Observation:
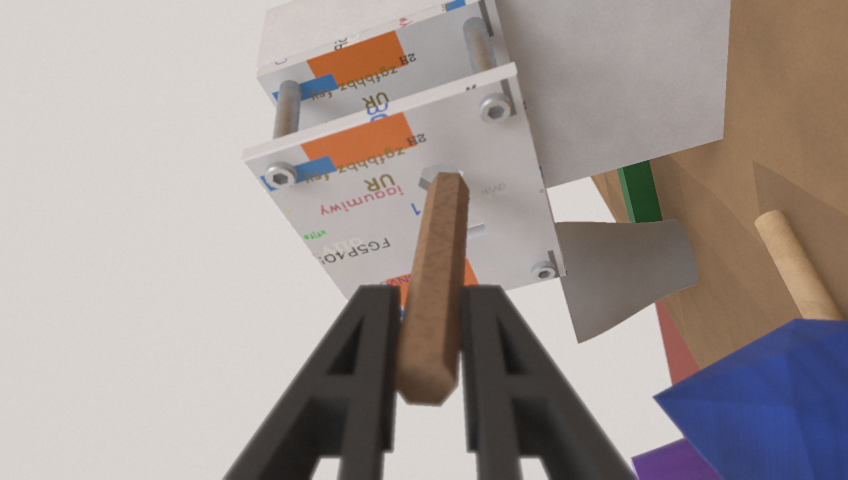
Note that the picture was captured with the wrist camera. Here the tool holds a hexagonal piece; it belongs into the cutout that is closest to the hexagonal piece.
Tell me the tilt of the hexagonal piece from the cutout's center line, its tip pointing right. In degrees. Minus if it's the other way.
7

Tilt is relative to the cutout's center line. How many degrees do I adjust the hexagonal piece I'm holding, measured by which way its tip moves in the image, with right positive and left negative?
-7°

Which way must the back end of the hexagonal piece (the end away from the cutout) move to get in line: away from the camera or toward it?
Away from the camera

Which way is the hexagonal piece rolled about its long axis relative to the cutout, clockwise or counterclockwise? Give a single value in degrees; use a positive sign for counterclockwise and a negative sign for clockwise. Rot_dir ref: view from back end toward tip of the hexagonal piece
-18

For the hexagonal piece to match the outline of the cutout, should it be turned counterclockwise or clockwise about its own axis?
Counterclockwise

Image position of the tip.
(448,189)

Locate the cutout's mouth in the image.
(440,179)

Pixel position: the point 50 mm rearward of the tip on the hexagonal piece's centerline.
(427,352)

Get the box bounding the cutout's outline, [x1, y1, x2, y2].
[418, 162, 462, 195]

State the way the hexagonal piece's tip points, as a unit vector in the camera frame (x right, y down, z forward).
[0.08, -0.49, 0.87]

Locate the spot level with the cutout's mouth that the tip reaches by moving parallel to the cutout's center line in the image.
(446,177)
